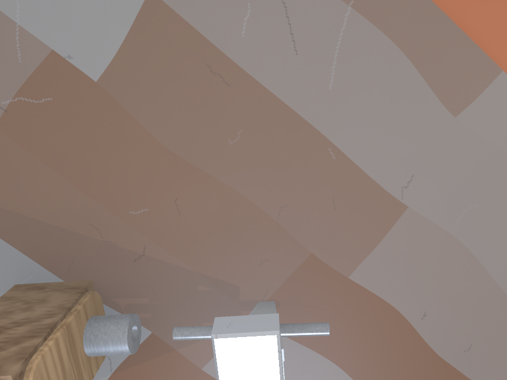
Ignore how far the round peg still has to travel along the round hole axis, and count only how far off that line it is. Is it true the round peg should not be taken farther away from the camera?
No
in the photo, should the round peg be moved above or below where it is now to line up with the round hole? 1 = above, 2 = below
1
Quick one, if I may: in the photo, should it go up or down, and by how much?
Up, 0.7 mm
